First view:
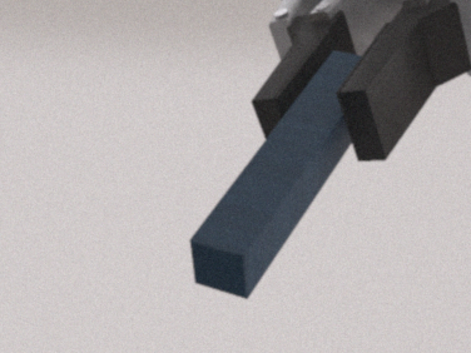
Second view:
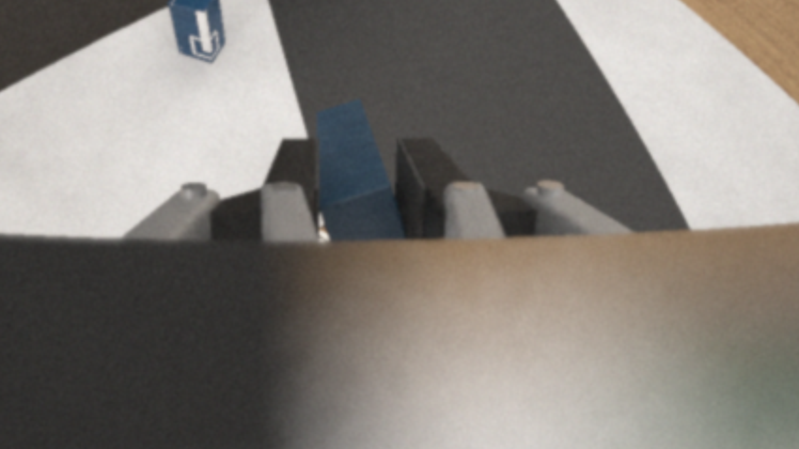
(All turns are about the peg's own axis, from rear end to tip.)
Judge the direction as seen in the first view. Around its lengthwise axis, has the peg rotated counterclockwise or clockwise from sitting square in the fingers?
clockwise
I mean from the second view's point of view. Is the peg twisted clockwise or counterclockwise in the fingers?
counterclockwise
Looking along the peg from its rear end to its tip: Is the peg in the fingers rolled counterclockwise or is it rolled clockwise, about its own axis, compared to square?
counterclockwise
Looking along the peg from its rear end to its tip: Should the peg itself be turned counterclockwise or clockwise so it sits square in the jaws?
clockwise
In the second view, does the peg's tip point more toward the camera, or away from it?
away
